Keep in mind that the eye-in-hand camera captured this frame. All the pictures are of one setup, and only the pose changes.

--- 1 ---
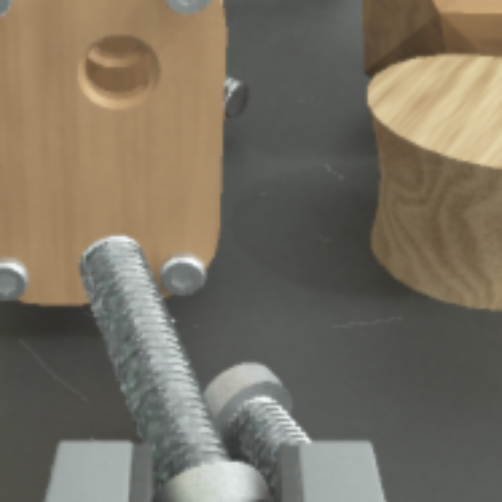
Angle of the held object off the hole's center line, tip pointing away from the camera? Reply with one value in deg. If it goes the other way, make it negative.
-9
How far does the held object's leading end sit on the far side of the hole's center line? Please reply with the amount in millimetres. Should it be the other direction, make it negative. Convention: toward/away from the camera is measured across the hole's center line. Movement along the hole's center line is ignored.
+7

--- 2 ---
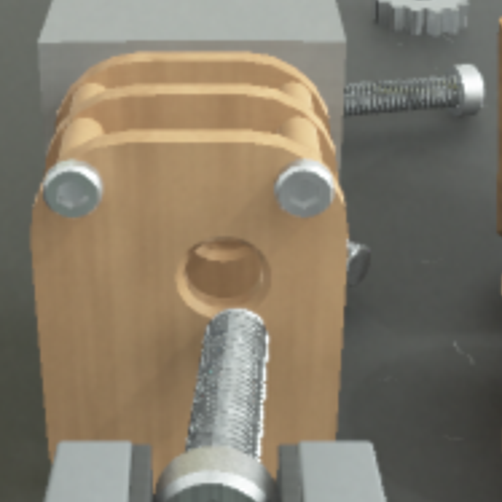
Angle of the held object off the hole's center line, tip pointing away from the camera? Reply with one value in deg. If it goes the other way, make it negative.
+7
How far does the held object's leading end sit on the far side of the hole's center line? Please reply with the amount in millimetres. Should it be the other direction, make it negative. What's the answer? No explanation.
+8

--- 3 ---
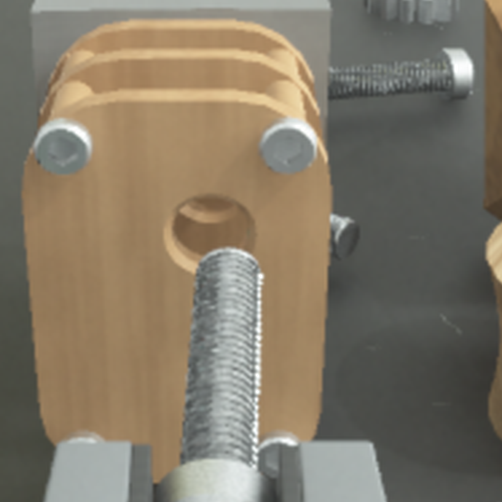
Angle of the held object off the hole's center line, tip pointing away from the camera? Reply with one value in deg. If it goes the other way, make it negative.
-8
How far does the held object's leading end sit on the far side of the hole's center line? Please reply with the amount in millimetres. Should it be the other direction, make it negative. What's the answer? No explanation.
+1

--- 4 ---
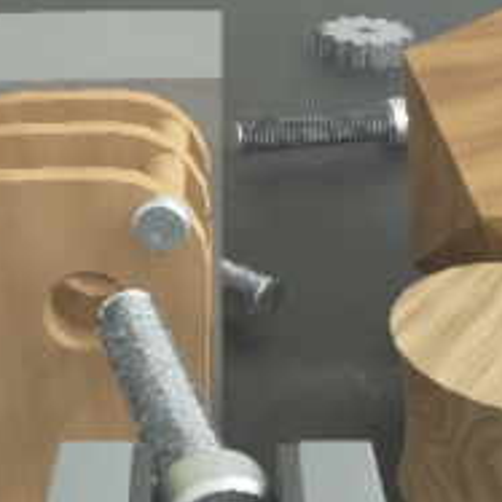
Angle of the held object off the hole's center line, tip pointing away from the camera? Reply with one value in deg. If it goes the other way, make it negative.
+3
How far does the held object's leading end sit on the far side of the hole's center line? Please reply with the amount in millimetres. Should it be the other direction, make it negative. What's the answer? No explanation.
-1

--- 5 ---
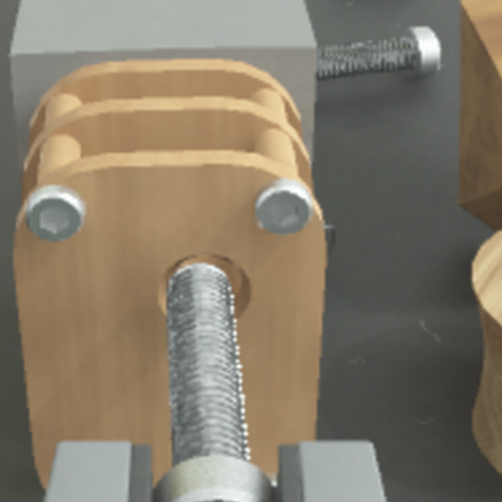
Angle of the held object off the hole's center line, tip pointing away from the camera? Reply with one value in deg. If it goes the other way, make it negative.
0
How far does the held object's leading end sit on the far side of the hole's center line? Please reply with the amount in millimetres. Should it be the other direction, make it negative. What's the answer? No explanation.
-2

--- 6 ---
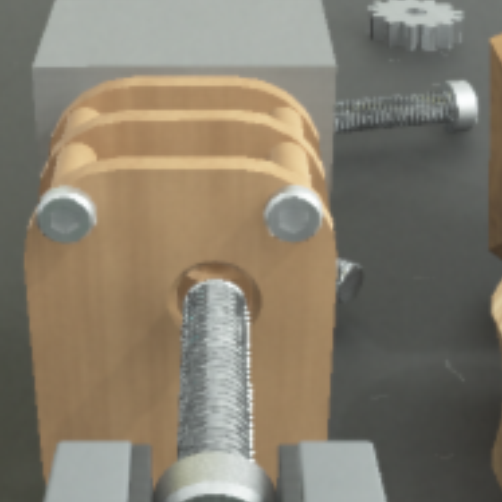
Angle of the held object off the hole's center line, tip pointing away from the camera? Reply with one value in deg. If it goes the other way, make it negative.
0
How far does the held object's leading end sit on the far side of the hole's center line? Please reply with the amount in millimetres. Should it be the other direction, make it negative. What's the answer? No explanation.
0
